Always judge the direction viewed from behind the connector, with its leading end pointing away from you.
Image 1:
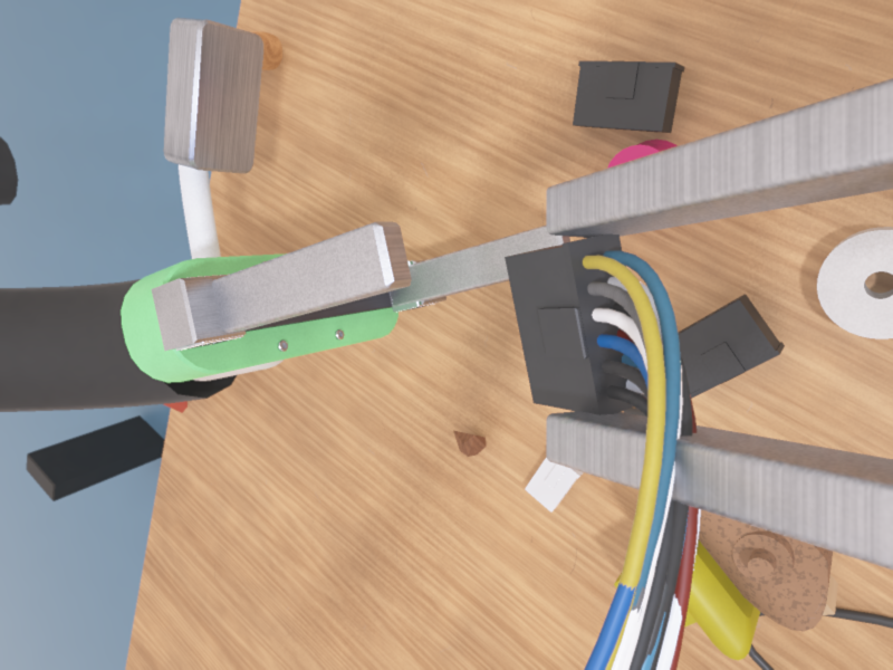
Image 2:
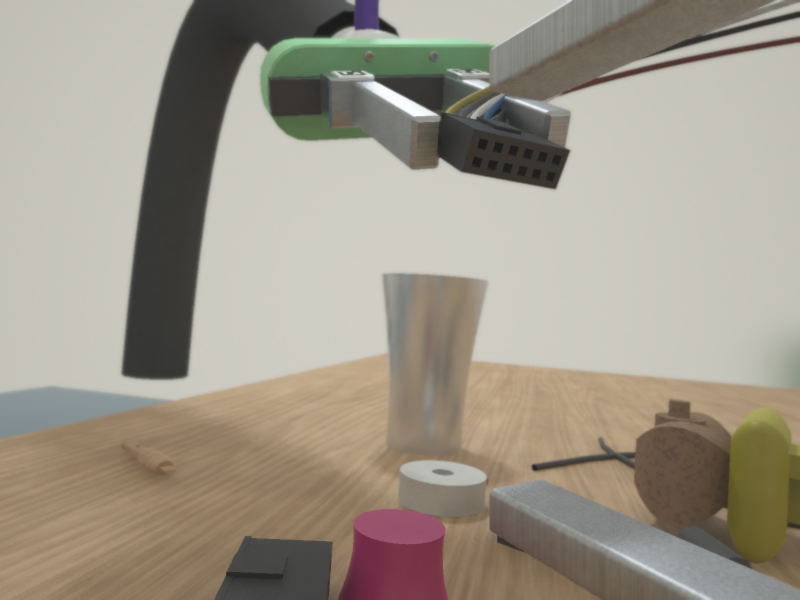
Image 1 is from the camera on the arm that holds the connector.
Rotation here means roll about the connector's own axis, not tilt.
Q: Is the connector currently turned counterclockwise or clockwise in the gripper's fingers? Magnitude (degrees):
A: 13° counterclockwise
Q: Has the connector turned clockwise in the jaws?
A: No
